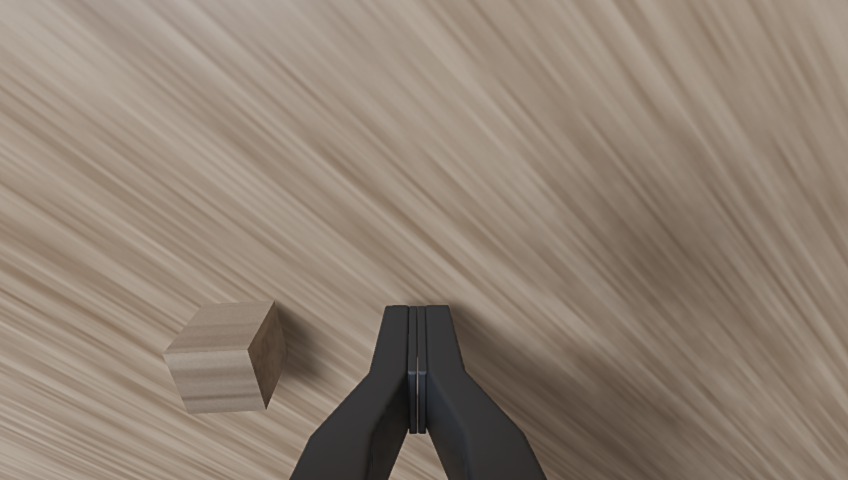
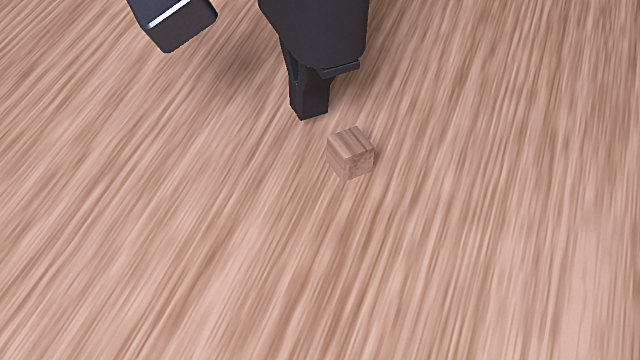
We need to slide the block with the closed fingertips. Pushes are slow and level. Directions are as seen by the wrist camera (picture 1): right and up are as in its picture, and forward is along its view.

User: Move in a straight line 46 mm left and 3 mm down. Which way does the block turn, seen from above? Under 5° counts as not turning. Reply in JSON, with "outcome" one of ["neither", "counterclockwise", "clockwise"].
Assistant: {"outcome": "neither"}

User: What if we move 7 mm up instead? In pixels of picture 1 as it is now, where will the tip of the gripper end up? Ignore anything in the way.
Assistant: (417, 311)

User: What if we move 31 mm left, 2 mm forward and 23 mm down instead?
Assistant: (313, 409)

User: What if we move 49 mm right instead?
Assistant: (582, 333)

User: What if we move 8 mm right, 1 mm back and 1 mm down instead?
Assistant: (445, 336)

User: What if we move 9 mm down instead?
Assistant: (417, 362)

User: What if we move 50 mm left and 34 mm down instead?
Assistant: (250, 448)
